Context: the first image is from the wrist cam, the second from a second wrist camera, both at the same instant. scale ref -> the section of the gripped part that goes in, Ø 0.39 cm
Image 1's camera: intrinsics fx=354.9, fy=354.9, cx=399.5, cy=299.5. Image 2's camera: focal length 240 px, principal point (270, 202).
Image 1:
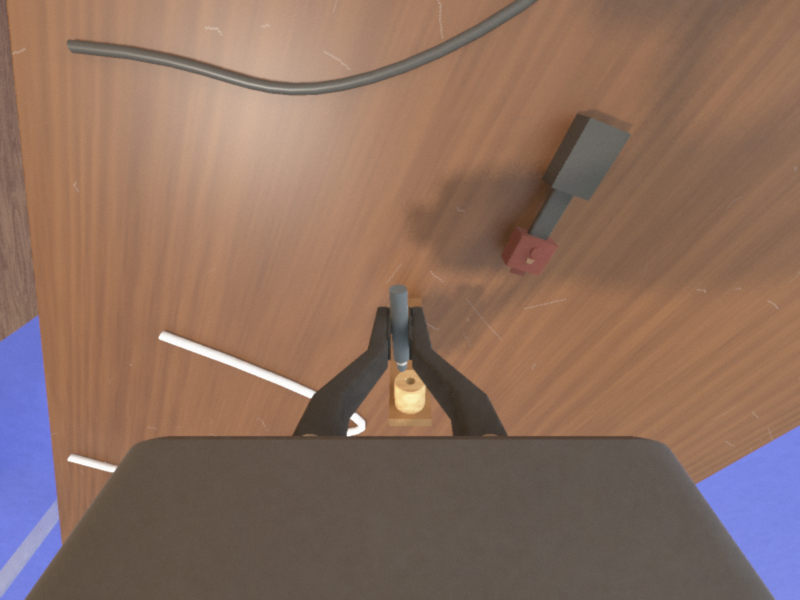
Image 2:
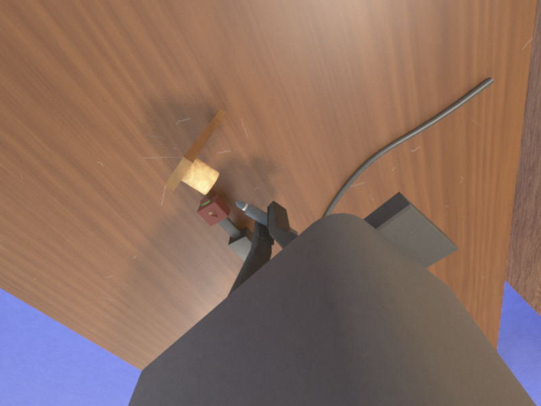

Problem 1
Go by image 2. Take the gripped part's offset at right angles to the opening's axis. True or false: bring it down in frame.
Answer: False
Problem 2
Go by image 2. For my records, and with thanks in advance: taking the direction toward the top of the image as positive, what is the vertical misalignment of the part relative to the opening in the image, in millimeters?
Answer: -1 mm
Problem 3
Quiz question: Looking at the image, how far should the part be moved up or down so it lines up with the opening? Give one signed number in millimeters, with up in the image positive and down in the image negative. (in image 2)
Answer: +1 mm
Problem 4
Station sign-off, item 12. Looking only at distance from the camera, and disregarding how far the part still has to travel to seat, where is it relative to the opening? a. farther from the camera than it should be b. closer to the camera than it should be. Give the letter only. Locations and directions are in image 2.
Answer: b
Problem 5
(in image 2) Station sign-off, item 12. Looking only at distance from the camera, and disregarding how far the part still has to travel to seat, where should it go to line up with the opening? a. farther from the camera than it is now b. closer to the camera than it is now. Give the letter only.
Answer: a
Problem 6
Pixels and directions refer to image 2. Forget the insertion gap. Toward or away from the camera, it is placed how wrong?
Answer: Too much toward the camera
